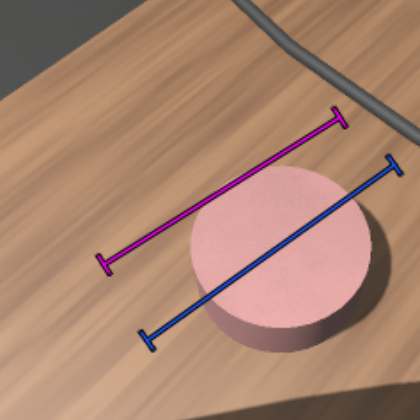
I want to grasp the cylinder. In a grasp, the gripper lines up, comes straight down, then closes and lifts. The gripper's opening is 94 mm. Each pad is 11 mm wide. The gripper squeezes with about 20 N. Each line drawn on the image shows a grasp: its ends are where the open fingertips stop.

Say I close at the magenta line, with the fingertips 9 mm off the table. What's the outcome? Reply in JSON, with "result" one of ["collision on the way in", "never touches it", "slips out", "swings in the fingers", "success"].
{"result": "slips out"}
